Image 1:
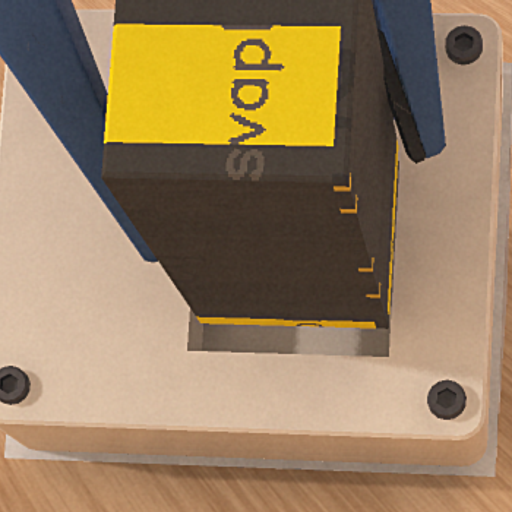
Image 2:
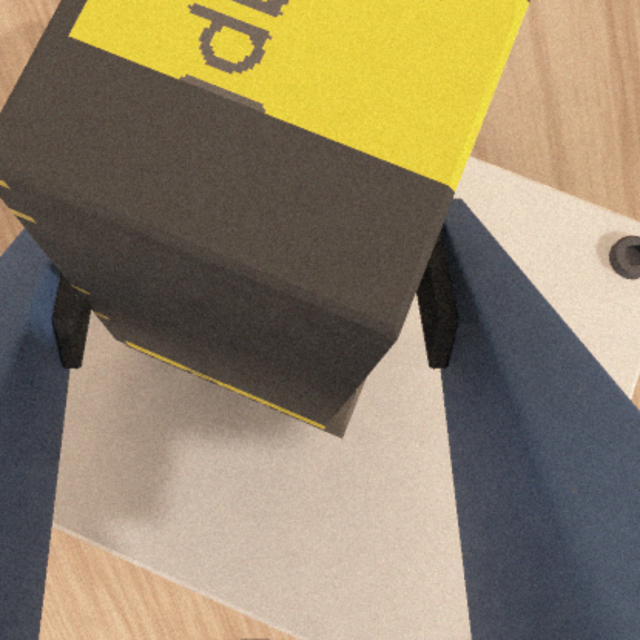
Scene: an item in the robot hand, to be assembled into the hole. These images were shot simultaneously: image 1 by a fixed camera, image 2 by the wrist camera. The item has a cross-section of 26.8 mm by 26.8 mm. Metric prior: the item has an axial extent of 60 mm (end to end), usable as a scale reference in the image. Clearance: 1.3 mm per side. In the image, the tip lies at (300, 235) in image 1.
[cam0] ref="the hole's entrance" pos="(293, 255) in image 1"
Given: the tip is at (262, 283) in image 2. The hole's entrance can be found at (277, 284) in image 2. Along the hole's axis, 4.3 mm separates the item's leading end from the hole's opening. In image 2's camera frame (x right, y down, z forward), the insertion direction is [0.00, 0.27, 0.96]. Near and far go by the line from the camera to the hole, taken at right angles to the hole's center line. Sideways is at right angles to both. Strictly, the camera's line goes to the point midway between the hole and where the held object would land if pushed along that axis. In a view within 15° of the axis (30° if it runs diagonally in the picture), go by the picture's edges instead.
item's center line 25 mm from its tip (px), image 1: (275, 173)
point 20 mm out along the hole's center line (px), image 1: (274, 209)
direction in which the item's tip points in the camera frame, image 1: [0.10, 0.15, 0.98]
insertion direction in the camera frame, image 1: [0.09, 0.15, 0.98]
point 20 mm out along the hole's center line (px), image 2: (281, 240)
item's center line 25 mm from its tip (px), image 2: (264, 222)
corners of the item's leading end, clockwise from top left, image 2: (208, 154), (398, 230), (320, 423), (122, 338)
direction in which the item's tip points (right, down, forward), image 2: [0.00, 0.27, 0.96]
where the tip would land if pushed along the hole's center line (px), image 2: (262, 291)
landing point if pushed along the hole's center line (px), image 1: (303, 245)
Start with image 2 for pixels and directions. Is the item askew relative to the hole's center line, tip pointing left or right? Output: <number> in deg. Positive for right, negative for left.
0
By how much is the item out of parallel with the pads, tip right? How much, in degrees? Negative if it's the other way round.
0
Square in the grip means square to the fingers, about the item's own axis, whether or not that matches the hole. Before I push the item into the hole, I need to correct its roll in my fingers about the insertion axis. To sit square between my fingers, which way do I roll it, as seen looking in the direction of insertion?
Counterclockwise
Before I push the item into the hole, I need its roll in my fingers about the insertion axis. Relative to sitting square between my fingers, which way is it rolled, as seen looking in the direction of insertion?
Clockwise
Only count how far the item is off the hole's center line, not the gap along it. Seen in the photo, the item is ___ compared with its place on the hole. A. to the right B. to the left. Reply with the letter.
B
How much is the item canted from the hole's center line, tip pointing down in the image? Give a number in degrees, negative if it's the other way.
0
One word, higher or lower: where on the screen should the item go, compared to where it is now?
higher
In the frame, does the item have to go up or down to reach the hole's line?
It has to go up in the frame.
